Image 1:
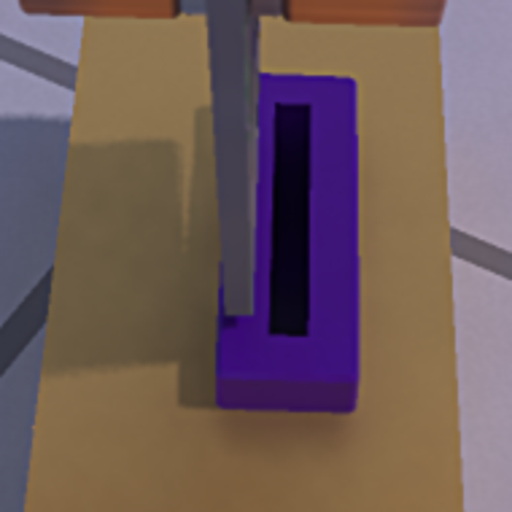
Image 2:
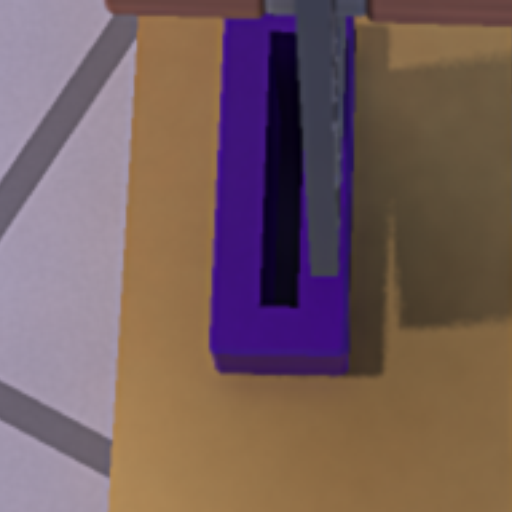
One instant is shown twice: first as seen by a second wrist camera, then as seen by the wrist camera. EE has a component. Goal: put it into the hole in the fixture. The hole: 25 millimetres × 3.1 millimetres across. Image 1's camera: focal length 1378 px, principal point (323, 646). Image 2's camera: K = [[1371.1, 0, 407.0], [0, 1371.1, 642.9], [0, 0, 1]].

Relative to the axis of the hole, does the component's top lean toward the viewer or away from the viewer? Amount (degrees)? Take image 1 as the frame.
Toward, 7 deg
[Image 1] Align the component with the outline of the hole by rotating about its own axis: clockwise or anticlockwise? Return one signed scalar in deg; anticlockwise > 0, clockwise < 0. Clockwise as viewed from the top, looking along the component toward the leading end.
0
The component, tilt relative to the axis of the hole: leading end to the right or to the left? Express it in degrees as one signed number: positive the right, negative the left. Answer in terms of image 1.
1
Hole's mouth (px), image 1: (290, 213)
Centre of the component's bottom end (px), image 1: (243, 185)
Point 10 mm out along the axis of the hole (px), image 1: (294, 114)
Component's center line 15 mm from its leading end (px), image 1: (238, 42)
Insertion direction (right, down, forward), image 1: [-0.05, 0.46, 0.89]
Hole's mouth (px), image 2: (283, 166)
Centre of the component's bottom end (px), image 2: (329, 149)
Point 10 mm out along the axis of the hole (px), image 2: (274, 91)
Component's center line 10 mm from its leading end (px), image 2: (325, 57)
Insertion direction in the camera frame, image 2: [-0.02, 0.22, 0.98]
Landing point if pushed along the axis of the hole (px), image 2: (330, 168)
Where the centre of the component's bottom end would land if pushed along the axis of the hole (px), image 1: (243, 210)
